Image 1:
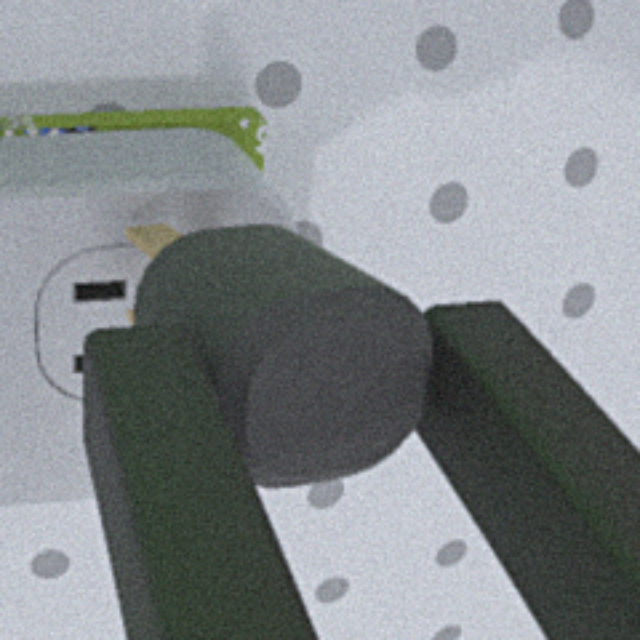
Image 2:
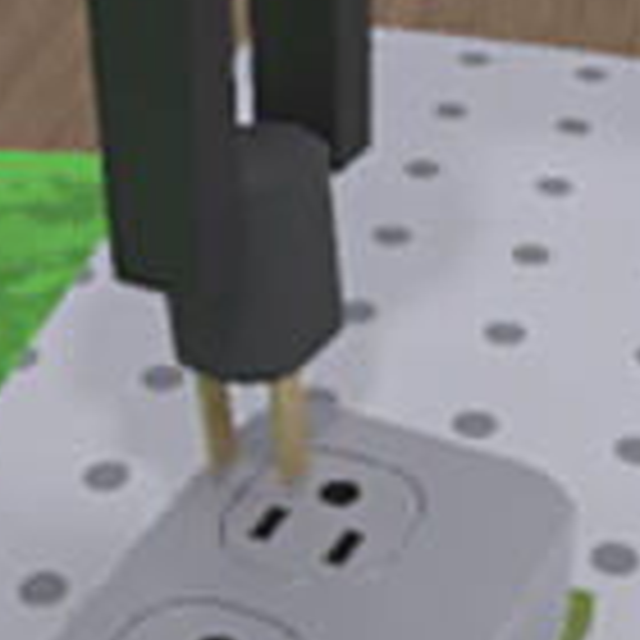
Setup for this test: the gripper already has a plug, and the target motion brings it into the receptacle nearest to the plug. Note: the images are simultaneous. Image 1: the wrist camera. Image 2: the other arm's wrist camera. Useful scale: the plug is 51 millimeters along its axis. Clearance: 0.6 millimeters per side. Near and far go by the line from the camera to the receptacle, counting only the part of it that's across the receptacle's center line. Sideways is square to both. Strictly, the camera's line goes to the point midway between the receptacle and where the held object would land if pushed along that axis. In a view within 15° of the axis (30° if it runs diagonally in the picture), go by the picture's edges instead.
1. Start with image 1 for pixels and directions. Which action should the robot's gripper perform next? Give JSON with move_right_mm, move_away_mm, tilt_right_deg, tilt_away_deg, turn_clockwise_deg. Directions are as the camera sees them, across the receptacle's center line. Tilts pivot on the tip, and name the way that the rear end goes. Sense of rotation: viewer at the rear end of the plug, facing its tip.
{"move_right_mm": -9.8, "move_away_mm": 8.1, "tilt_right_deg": -10, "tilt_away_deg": 6, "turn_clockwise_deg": 0}
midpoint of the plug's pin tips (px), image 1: (177, 267)
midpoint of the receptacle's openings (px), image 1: (132, 325)
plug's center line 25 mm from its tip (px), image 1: (244, 321)
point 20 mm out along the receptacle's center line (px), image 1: (157, 395)
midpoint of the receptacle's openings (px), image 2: (322, 515)
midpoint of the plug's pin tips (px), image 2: (275, 456)
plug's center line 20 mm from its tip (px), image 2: (260, 340)
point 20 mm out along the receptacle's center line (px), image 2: (319, 410)
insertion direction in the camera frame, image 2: [-0.01, 0.71, 0.70]
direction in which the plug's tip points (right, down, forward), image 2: [0.08, 0.83, 0.55]
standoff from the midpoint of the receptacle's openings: 0.0030 m
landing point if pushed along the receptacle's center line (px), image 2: (276, 471)
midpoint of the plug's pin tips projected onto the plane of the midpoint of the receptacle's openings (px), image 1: (173, 258)
